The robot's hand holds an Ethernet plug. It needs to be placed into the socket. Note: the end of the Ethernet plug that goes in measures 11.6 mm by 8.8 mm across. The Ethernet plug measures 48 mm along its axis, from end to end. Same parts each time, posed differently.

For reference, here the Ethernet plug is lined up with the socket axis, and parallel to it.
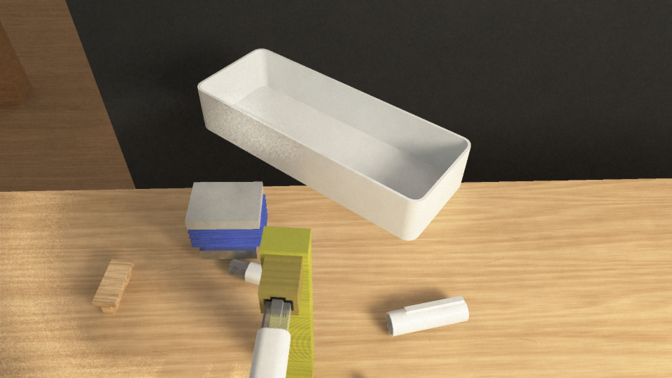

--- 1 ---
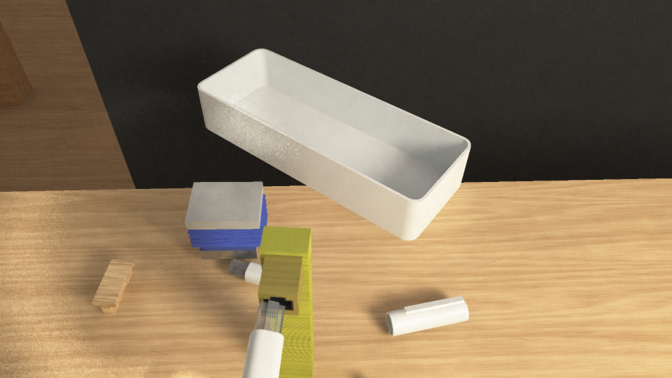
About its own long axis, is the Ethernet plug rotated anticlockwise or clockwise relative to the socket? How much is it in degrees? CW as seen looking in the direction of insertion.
16 degrees clockwise

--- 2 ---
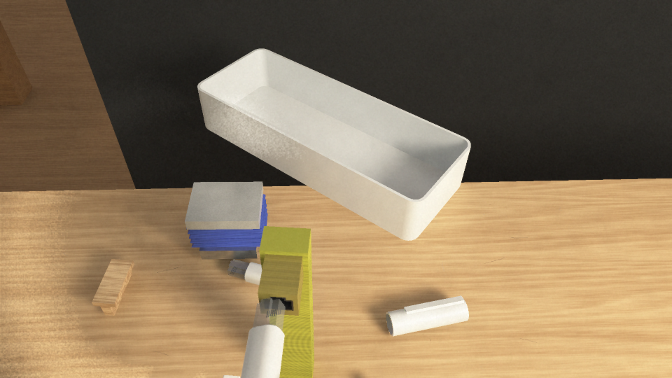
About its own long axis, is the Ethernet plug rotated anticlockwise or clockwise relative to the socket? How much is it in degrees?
23 degrees anticlockwise

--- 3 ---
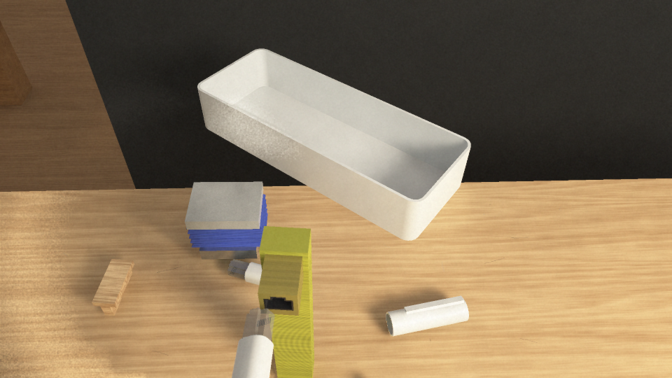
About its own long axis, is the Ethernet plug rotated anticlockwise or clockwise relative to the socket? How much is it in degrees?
29 degrees anticlockwise

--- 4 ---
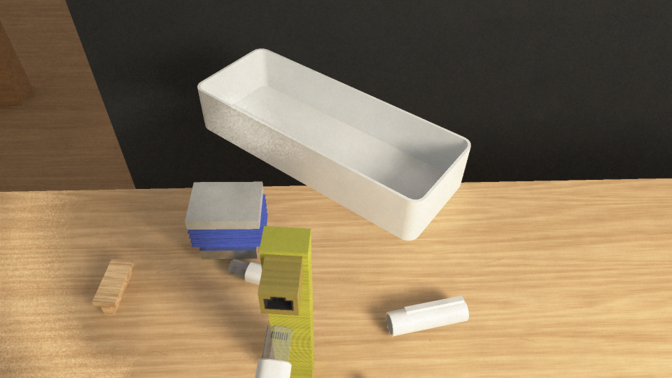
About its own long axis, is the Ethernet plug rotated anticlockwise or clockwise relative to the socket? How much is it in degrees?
5 degrees clockwise

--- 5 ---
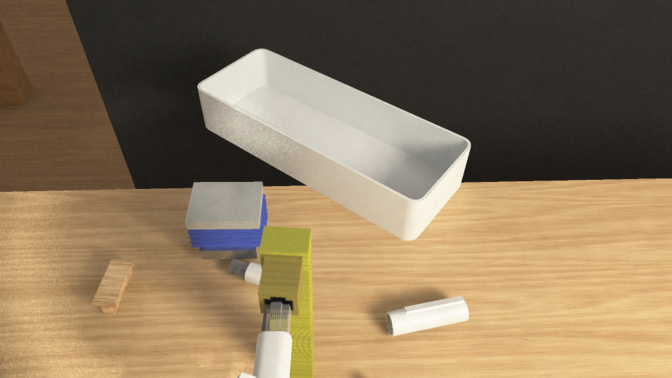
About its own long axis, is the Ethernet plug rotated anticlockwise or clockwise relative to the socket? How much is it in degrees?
5 degrees anticlockwise
